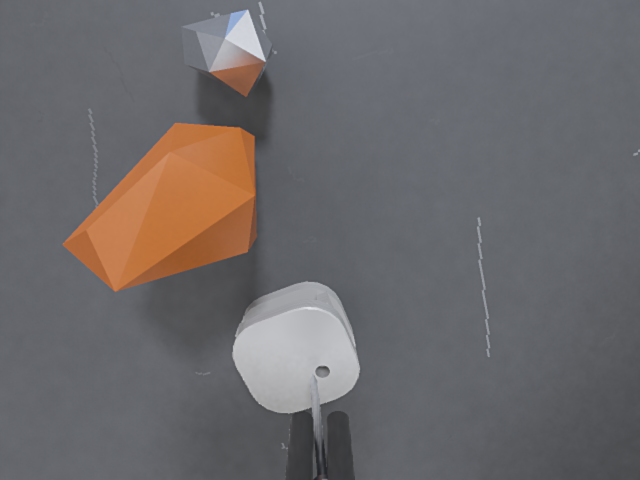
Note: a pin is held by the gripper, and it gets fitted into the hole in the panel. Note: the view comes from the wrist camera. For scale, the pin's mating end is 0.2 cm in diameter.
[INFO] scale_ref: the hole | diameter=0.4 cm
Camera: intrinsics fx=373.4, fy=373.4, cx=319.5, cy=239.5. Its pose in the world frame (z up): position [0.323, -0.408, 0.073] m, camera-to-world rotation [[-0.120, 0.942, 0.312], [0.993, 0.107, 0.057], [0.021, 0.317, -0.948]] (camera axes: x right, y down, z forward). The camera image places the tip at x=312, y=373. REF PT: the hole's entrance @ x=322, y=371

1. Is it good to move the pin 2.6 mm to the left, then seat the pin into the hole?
Not yet. That move goes the wrong way. Swing the pin's back end 3° to the left, pivoting on its tip. Shift the pin 2.6 mm to the right. Then guide it straight in.

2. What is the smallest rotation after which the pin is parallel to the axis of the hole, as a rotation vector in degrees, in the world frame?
[3, 1, 0]

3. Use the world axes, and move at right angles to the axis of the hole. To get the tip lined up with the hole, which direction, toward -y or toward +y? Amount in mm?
+y, 2.6 mm

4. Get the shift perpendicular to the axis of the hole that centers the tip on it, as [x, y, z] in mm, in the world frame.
[0.0, 2.6, 0.0]

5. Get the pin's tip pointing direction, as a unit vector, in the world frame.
[0.01, -0.06, -1.00]

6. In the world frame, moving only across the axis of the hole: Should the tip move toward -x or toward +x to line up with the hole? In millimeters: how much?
0.0 mm

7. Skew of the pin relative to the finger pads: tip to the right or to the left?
left

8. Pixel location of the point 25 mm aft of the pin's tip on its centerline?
x=320, y=455

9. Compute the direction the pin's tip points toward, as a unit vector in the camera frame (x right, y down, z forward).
[-0.08, -0.31, 0.95]

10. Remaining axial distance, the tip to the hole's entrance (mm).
1.2 mm

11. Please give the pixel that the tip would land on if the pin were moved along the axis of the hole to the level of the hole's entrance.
x=312, y=370

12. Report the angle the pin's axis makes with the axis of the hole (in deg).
3°
